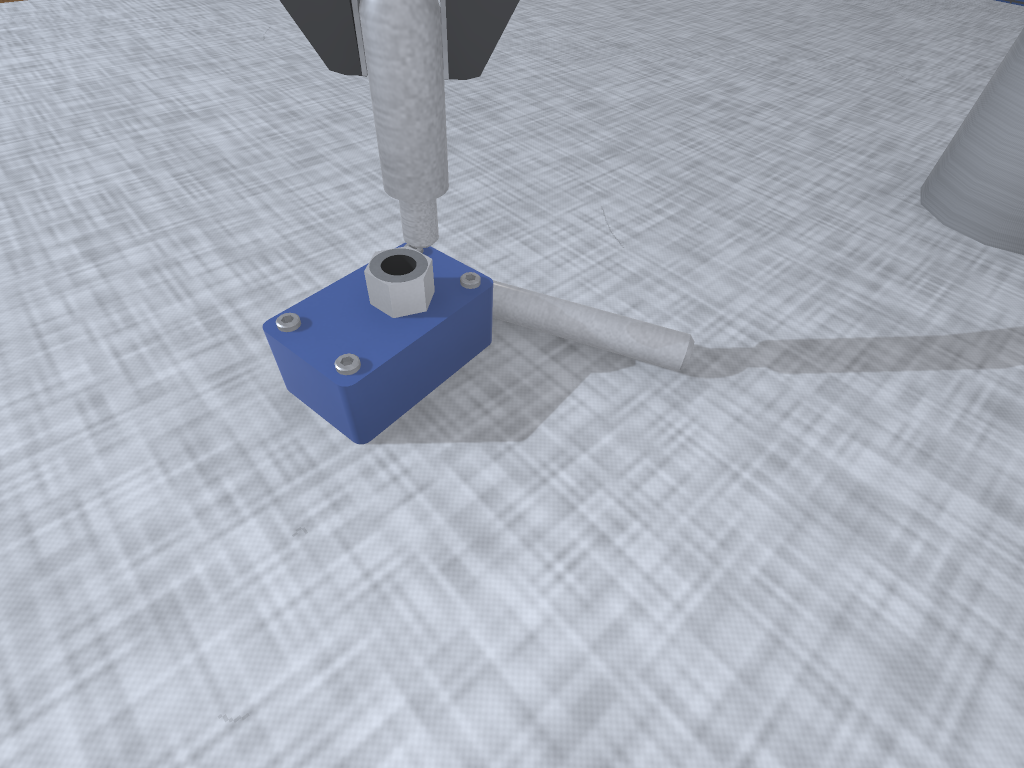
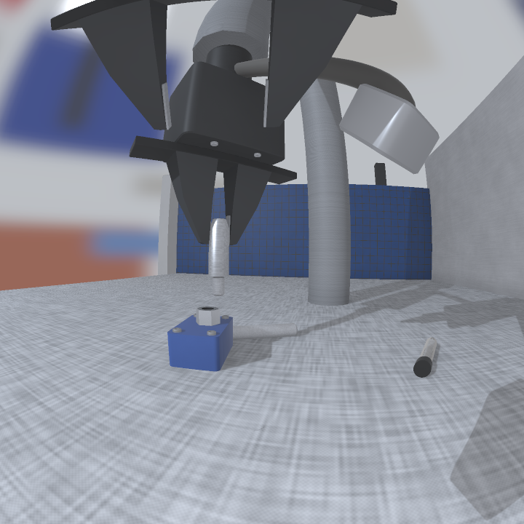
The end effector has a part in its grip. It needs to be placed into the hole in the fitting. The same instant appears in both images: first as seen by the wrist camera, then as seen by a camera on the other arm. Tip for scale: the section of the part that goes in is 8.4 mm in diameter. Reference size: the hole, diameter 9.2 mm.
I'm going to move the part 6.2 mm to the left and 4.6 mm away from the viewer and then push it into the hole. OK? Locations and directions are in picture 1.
Yes. It's already straight, so go ahead.
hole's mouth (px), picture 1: [398, 264]
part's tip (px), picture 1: [421, 241]
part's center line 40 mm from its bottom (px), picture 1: [404, 51]
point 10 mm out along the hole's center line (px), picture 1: [394, 230]
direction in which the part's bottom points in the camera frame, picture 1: [-0.05, 0.68, 0.73]
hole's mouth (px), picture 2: [207, 308]
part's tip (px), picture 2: [218, 295]
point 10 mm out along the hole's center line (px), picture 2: [207, 294]
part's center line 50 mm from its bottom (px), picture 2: [219, 224]
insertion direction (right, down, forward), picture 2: [-0.02, 1.00, 0.02]
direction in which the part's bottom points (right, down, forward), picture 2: [-0.01, 1.00, 0.01]
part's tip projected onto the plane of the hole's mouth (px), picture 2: [218, 308]
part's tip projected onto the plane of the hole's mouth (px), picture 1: [424, 273]
